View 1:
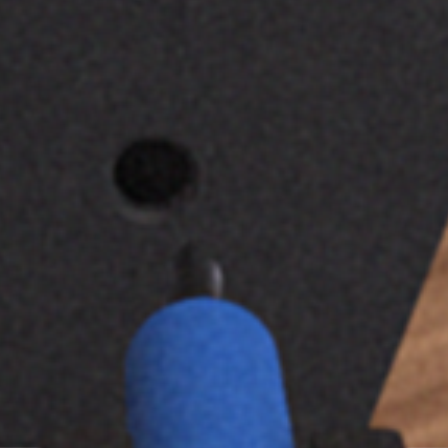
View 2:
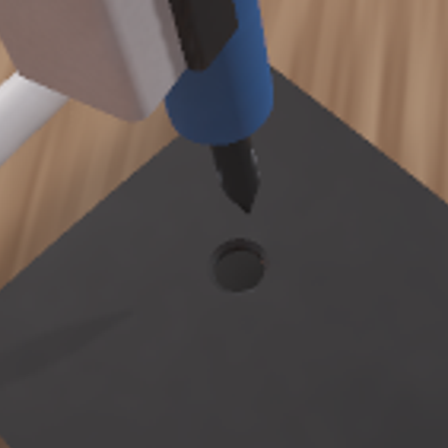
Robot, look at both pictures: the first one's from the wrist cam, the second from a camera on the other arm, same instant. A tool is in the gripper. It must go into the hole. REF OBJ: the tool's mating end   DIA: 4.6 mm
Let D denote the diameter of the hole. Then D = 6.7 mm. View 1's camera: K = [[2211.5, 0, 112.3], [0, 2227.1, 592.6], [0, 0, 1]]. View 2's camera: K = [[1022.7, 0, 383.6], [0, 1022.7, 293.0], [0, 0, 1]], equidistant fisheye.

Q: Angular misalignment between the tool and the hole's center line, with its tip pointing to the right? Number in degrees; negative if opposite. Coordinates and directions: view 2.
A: 2.9
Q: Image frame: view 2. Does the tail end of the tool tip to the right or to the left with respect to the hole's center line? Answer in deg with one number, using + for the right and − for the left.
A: -2.9
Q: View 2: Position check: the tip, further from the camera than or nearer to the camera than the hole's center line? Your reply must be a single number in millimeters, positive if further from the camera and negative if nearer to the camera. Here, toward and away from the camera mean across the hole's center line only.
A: 1.4
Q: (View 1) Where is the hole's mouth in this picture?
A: (151, 179)
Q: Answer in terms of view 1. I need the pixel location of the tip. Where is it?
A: (188, 246)
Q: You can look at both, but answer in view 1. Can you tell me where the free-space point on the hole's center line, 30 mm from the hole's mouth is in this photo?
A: (167, 347)
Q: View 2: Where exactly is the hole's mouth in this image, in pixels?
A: (238, 266)
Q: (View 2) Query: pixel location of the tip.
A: (247, 211)
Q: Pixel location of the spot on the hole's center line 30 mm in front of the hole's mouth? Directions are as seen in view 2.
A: (215, 139)
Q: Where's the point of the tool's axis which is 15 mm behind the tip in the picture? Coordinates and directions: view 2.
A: (230, 143)
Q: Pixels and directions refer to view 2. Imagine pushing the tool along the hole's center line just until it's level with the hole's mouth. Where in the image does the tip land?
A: (254, 253)
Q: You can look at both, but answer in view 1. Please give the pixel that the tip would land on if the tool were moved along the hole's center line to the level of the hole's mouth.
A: (181, 188)
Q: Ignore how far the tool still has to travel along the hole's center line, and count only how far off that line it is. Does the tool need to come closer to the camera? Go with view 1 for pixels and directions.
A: Yes.
